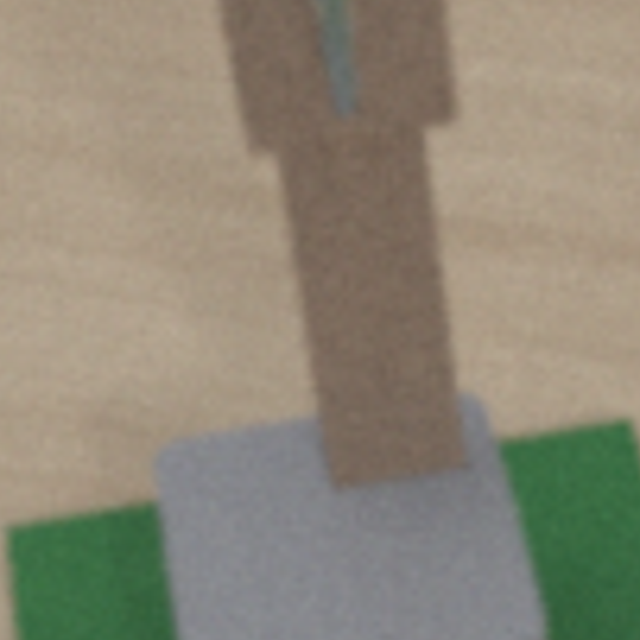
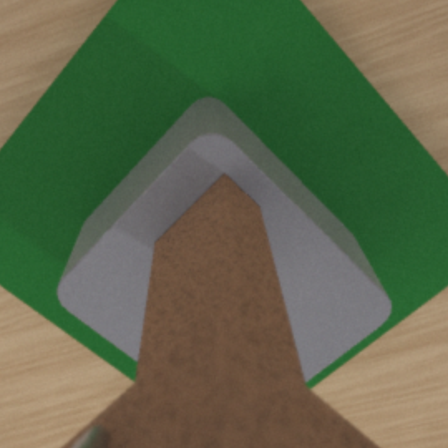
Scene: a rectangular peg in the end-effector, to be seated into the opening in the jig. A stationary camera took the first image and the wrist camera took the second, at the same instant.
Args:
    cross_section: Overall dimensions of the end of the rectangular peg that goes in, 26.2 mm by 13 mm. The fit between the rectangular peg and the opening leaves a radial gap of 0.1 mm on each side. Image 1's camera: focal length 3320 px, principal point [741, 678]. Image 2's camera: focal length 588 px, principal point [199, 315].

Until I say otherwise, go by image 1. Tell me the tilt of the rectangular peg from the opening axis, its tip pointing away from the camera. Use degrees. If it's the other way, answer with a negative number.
0
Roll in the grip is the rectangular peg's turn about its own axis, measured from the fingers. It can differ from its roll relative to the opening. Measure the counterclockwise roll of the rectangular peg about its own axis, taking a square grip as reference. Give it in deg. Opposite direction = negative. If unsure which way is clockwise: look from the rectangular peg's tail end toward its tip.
0
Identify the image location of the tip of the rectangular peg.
[395, 457]
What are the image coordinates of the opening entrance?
[395, 457]
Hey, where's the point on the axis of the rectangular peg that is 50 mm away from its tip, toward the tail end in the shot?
[364, 248]
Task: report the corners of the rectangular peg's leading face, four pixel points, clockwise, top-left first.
[324, 448], [457, 424], [467, 466], [333, 490]
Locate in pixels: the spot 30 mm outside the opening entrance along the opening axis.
[377, 335]
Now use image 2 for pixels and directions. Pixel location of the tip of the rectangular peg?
[206, 225]
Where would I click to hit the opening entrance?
[206, 225]
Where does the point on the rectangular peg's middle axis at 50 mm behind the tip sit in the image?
[210, 329]
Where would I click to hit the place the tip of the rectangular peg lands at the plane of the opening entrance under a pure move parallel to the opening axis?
[206, 225]
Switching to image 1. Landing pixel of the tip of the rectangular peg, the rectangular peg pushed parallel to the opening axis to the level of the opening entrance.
[395, 457]
